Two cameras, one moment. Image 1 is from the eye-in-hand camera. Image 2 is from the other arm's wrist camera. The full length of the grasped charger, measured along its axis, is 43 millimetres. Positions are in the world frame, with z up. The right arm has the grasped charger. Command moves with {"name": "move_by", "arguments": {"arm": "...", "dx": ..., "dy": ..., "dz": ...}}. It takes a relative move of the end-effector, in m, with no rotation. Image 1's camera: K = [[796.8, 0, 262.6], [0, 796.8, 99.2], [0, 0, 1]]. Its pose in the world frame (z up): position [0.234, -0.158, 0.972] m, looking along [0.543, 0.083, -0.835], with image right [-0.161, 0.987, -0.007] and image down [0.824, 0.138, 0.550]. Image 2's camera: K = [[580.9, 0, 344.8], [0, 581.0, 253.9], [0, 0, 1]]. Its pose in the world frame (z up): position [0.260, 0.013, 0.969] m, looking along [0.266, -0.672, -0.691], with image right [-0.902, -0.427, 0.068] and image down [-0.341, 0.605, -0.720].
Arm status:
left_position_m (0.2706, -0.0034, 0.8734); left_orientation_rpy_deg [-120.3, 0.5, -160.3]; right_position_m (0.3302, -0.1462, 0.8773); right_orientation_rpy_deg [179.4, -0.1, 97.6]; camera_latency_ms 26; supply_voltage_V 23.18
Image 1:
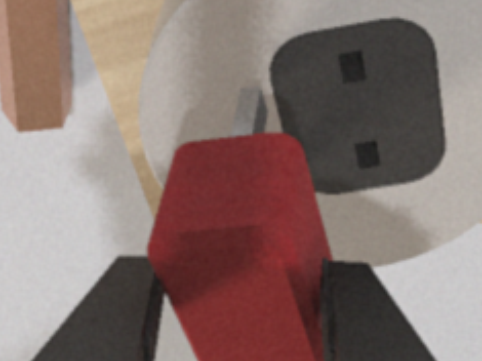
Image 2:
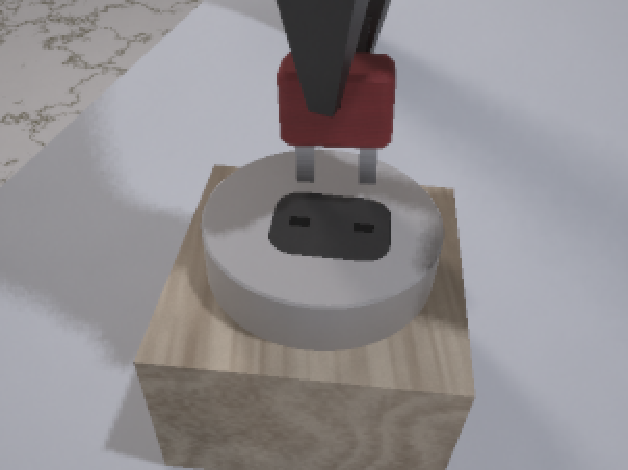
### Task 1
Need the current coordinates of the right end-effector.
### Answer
(0.3302, -0.1462, 0.8773)
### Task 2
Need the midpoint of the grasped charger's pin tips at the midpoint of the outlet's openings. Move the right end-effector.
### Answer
{"name": "move_by", "arguments": {"arm": "right", "dx": -0.0071, "dy": 0.0178, "dz": -0.0042}}
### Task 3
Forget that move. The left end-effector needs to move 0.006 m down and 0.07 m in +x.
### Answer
{"name": "move_by", "arguments": {"arm": "left", "dx": 0.0700, "dy": 0.0000, "dz": -0.0060}}
